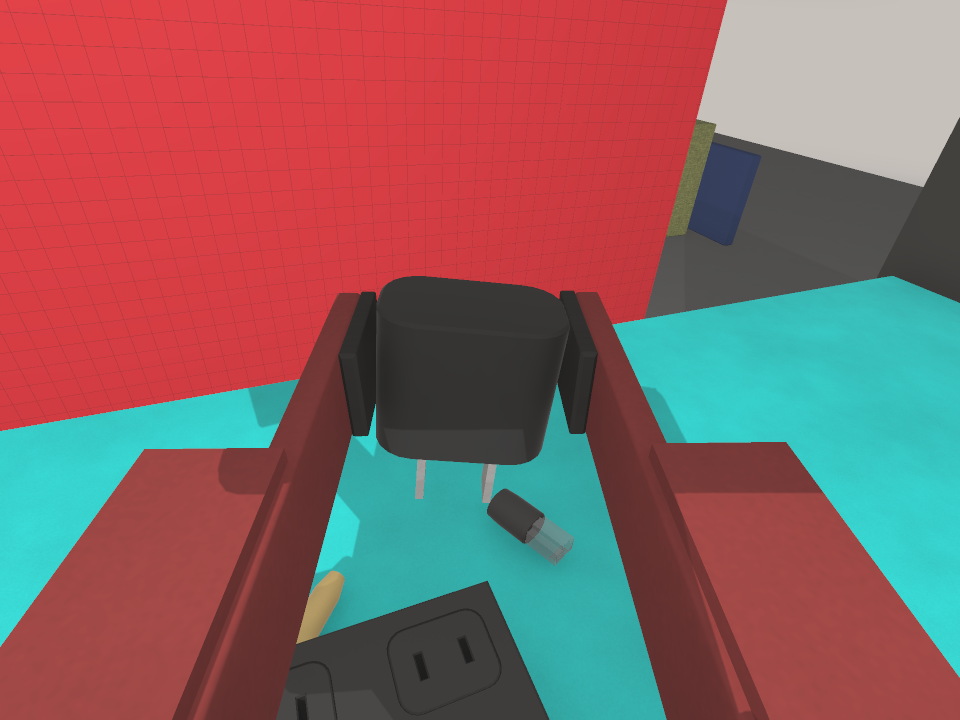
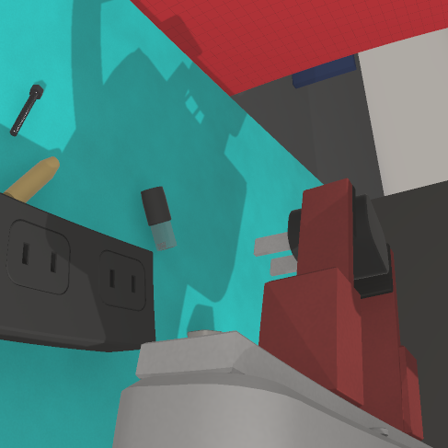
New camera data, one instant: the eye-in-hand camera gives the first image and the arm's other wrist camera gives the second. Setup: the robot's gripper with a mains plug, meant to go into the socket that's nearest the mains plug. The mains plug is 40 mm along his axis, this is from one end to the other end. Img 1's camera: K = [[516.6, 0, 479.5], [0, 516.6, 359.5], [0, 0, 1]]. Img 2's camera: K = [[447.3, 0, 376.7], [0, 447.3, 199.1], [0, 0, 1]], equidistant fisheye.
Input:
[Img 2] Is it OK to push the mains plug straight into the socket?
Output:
No. Swing the mains plug's back end 3.2° toward the viewer, pivoting on its tip. Turn it 20.4° anticlockwise, as seen from its back end. Shift the mains plug 2.6 mm toward the top of the picture and 1.1 mm away from the viewer. Then slide it straight in.
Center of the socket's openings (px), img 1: [443, 657]
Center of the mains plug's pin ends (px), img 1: [452, 489]
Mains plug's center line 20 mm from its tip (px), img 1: [462, 408]
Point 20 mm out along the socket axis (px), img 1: [445, 615]
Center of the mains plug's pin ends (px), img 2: [263, 258]
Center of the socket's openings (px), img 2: [123, 281]
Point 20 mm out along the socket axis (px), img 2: [157, 273]
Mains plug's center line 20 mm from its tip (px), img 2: [317, 247]
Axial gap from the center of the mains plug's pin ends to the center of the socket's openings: 68.3 mm
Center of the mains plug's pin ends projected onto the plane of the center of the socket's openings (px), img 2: [122, 287]
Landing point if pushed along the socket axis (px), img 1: [446, 667]

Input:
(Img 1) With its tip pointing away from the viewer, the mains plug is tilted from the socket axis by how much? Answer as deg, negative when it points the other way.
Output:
-1.1
